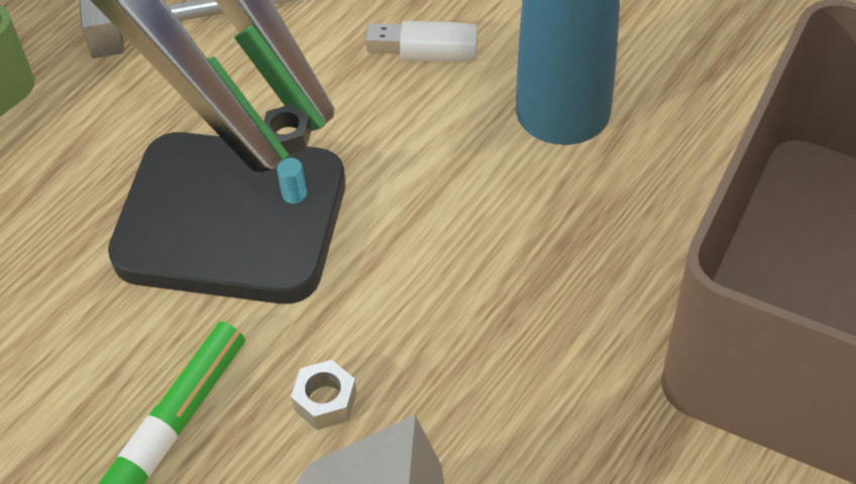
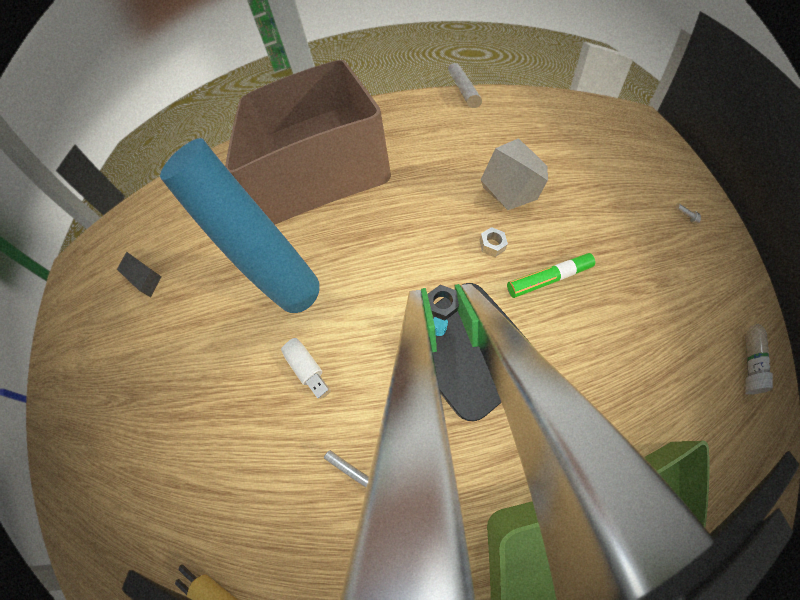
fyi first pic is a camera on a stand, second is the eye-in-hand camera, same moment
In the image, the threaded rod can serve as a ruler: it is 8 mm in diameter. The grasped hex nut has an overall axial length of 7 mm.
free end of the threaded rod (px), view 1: [289, 167]
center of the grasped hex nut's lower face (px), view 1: [287, 138]
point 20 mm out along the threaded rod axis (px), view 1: [281, 123]
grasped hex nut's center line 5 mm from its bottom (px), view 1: [285, 127]
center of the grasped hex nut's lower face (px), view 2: [442, 305]
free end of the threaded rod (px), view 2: [440, 322]
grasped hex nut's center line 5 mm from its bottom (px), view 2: [442, 301]
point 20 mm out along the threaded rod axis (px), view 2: [442, 307]
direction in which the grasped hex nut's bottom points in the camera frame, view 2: [0.08, 0.38, 0.92]
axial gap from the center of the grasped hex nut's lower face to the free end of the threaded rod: 16 mm
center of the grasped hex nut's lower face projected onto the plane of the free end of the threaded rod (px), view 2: [440, 317]
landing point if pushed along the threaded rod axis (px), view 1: [294, 172]
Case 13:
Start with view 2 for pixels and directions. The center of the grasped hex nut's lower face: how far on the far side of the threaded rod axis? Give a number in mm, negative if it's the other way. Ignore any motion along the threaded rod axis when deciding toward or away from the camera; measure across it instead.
3
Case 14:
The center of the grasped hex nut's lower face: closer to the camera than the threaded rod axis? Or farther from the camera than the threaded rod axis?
farther
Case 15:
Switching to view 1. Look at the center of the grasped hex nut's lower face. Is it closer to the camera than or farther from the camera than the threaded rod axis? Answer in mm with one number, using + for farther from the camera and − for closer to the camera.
-2
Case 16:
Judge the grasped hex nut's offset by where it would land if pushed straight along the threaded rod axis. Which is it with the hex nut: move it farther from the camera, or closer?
Move it farther from the camera, 2 mm.
